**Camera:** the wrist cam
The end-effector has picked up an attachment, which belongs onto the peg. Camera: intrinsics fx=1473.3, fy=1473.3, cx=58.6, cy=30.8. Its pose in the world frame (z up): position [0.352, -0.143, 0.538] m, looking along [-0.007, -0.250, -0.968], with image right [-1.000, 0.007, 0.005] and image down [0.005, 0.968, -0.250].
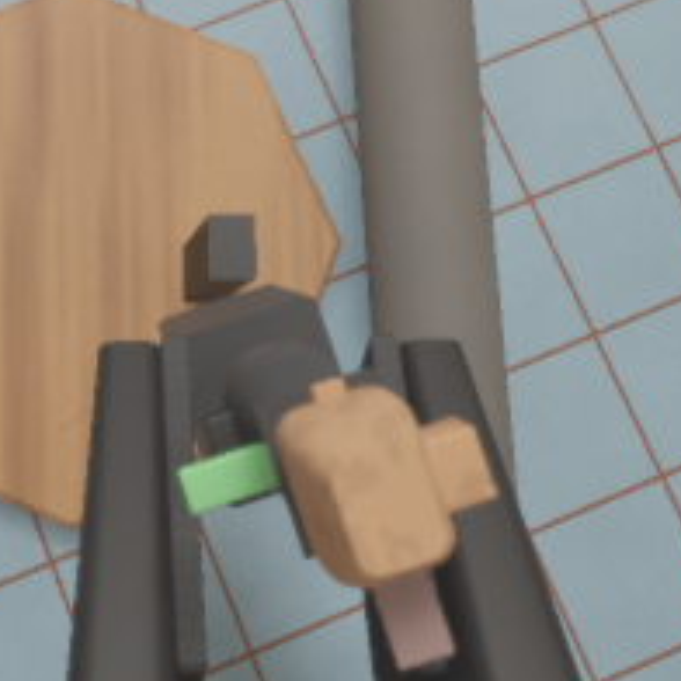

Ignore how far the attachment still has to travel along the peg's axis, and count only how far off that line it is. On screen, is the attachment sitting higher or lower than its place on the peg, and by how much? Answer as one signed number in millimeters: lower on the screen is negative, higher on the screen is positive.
-12.5 mm

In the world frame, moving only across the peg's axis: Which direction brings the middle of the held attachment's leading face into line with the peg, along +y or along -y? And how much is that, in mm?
-y, 12.5 mm

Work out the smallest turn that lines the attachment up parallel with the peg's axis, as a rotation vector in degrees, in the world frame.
[7, -1, 0]

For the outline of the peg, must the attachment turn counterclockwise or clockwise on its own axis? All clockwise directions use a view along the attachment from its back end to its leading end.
clockwise

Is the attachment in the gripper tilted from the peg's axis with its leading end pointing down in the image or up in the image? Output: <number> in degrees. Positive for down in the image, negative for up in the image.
-7

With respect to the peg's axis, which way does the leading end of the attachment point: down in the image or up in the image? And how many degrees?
up, 7°

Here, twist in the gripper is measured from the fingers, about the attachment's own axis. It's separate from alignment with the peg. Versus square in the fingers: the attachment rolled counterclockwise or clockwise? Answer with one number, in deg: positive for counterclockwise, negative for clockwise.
+18

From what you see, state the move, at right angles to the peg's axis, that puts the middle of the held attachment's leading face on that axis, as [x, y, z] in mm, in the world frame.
[0.1, -12.5, 0.0]

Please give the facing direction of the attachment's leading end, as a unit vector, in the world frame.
[-0.02, -0.12, -0.99]

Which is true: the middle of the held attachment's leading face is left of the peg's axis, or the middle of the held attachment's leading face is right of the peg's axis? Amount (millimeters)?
right, 0.2 mm

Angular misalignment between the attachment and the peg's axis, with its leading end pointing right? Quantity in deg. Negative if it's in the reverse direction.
+1
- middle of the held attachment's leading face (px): x=239, y=371
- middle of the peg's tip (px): x=232, y=246
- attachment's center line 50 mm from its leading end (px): x=322, y=448
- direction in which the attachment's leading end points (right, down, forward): [0.01, 0.13, 0.99]

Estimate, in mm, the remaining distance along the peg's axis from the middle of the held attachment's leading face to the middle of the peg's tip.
Hard to tell when looking along the axis: probably 0 to 14 mm. A side view would help.
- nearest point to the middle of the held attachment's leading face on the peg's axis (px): x=233, y=244
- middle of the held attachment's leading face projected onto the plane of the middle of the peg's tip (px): x=237, y=371
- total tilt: 7°
